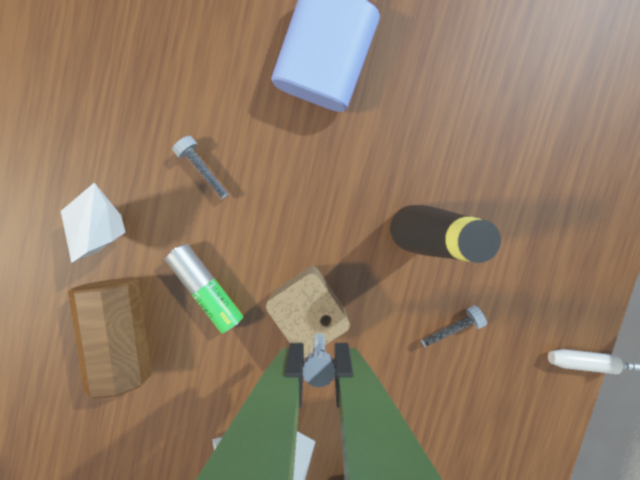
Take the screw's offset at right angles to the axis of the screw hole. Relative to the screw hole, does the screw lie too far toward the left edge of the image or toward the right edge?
It lies too far toward the left edge.

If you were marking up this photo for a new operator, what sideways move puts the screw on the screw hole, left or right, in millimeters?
Right, 4 mm

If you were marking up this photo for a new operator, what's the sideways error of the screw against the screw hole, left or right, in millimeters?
Left, 4 mm

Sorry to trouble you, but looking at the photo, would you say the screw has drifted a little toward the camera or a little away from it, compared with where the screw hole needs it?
away

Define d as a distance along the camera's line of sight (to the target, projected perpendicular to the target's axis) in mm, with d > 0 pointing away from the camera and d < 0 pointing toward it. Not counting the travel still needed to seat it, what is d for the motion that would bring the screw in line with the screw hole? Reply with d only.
-2

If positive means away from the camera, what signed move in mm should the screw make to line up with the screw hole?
-2 mm
